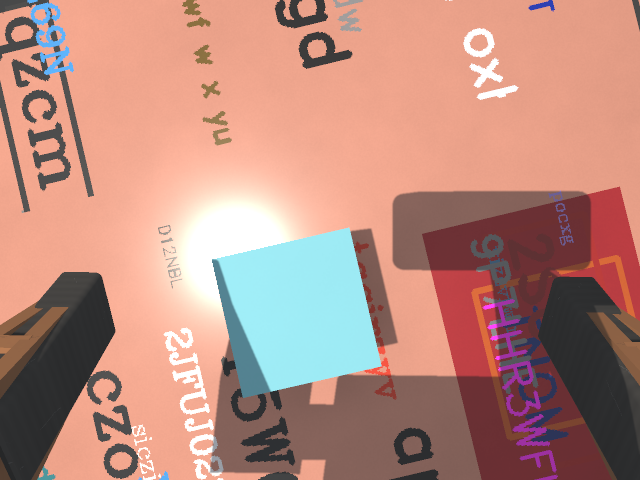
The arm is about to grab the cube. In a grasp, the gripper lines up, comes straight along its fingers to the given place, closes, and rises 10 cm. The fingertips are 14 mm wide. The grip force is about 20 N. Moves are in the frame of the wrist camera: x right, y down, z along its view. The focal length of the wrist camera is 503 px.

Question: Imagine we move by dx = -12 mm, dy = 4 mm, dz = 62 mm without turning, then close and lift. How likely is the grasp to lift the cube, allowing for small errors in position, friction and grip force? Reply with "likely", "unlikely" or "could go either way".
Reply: likely

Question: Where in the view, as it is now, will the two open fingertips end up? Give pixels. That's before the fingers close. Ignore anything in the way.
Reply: [148, 291] and [429, 294]
